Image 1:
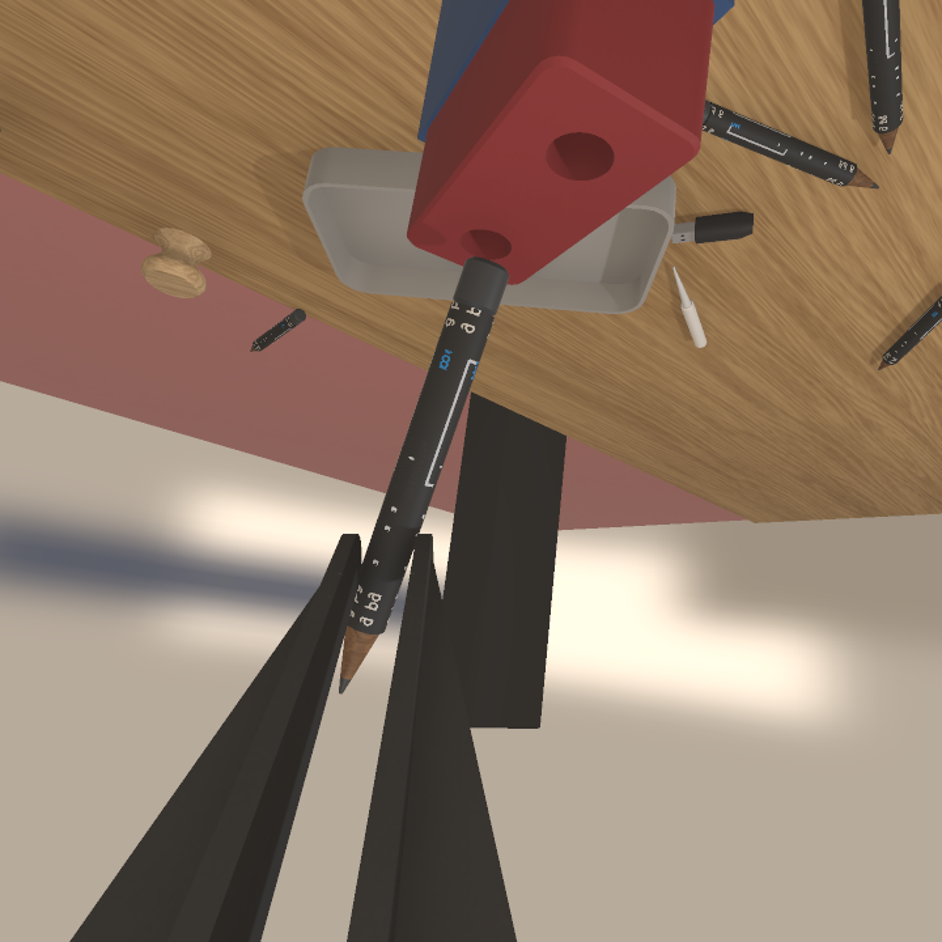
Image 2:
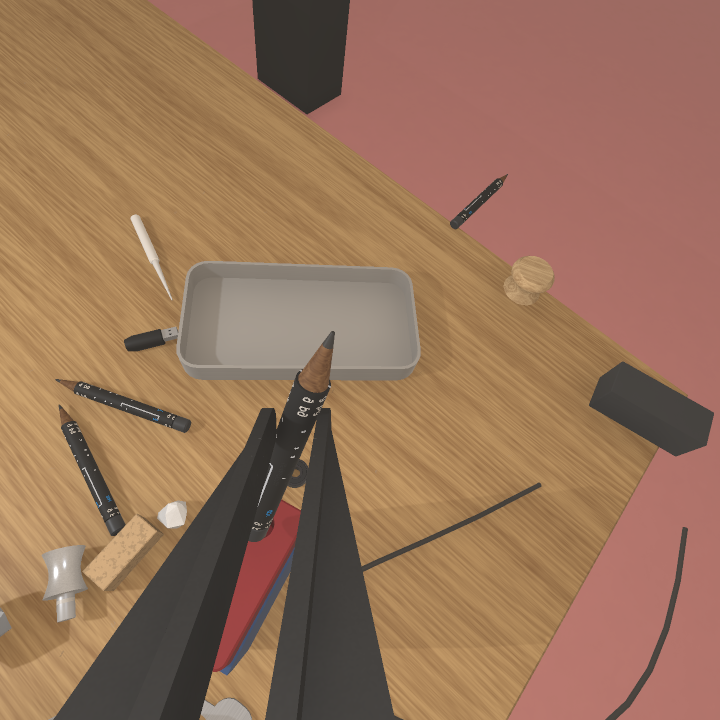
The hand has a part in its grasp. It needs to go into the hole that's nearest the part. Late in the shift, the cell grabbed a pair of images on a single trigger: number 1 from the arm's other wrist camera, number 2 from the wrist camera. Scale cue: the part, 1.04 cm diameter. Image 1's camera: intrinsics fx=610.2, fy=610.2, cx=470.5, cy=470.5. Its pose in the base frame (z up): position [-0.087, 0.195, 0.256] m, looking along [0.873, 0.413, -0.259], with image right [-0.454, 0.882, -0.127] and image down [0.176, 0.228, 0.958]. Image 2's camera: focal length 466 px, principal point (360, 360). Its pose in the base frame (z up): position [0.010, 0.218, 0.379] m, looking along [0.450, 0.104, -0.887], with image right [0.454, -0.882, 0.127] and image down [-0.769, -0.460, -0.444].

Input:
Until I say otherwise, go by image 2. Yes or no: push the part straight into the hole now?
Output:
No. Tilt the part's back end 10.7 degrees left and 17.1 degrees toward the bottom of the picture, pivoting on its leading end. Move the part 1.8 mm right and 4.2 mm toward the top of the picture. Then push it straight in.
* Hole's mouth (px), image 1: (485, 245)
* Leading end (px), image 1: (489, 264)
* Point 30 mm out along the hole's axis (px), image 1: (464, 365)
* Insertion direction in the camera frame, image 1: [0.16, -0.97, 0.19]
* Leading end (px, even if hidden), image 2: (253, 530)
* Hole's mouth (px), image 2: (259, 523)
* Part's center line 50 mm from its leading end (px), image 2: (282, 459)
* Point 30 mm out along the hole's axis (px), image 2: (258, 507)
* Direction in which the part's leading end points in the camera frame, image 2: [-0.33, 0.71, 0.62]
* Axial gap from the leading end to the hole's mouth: 7.1 mm
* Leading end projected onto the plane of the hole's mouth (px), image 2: (254, 534)
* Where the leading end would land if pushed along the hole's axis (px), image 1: (494, 235)
